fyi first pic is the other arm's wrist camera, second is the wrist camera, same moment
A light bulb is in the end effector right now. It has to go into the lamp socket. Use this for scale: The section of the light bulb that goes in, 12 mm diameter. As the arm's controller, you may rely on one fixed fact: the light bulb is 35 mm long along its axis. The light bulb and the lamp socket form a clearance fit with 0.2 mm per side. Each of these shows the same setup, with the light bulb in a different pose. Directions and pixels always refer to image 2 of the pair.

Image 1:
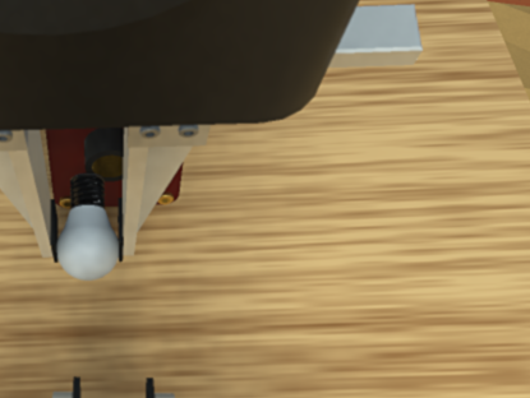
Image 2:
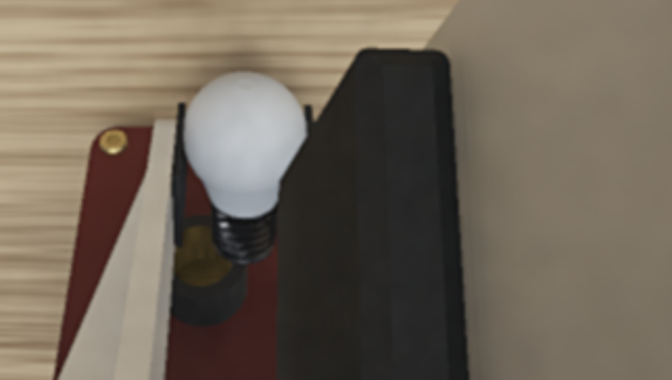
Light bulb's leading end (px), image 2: (243, 240)

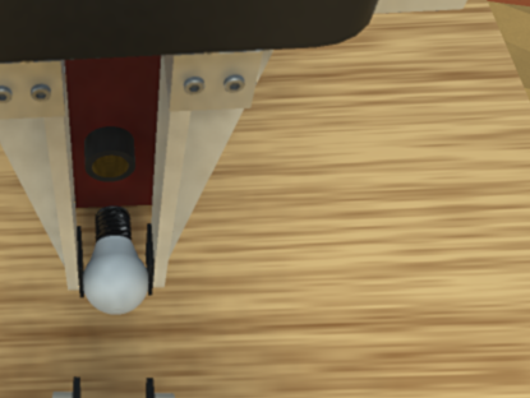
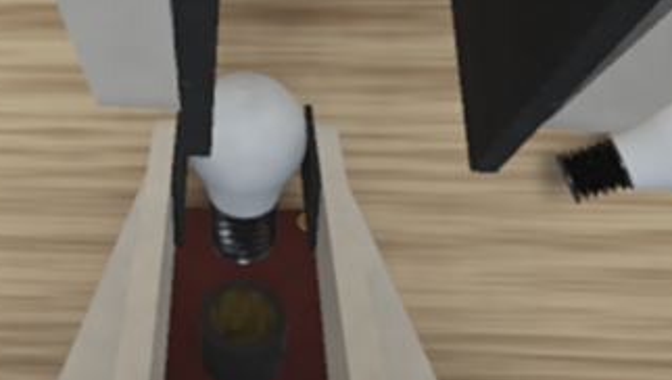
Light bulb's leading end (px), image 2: (243, 240)

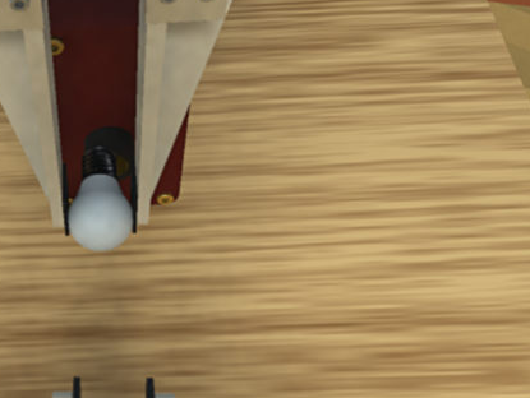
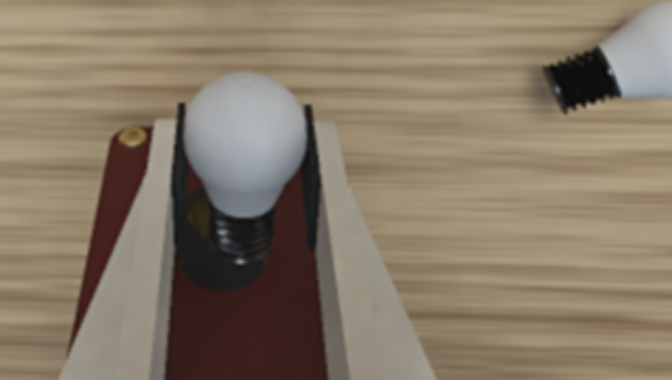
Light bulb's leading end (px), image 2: (241, 240)

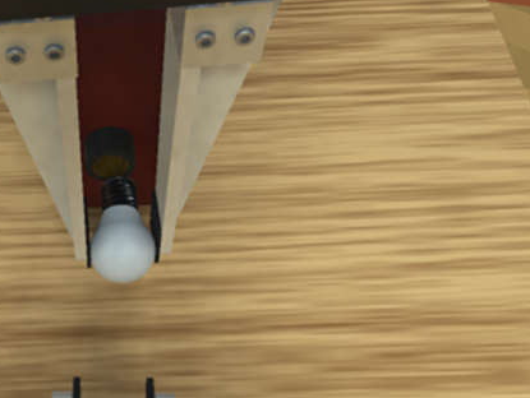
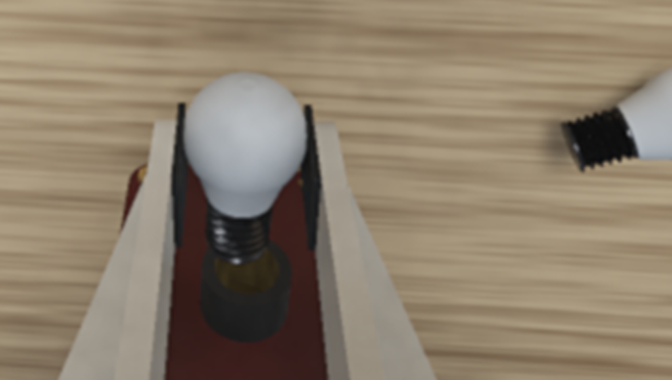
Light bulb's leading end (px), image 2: (236, 240)
